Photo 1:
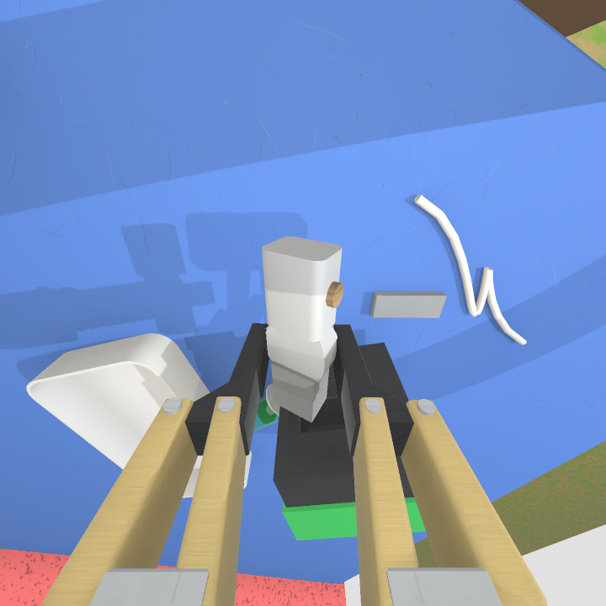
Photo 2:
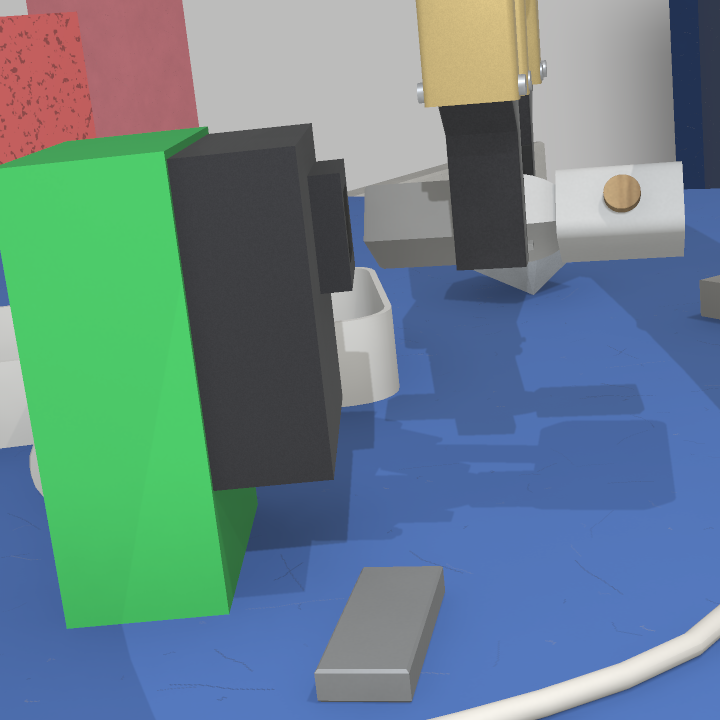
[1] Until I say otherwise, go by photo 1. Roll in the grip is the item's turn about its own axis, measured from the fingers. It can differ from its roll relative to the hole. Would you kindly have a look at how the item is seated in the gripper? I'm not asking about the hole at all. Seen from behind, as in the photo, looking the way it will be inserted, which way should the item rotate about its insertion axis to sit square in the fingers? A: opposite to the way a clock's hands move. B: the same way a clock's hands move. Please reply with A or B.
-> A
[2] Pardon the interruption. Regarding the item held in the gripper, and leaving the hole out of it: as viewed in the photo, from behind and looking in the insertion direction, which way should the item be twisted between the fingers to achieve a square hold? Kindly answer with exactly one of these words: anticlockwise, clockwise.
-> anticlockwise
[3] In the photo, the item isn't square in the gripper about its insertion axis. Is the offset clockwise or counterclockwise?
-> Clockwise
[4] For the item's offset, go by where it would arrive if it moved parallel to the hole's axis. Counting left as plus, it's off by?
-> 9 mm
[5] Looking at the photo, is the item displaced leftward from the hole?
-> Yes
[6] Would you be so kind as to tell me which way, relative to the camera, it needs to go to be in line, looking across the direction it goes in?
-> Toward the camera
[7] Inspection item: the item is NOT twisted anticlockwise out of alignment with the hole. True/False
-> True
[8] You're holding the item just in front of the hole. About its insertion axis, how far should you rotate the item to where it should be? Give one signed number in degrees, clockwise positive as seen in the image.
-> -30°
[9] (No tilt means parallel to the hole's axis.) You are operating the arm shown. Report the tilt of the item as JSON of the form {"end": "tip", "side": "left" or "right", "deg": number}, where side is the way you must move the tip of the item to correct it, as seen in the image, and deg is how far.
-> {"end": "tip", "side": "right", "deg": 11}
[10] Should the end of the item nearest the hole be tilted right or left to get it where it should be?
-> right
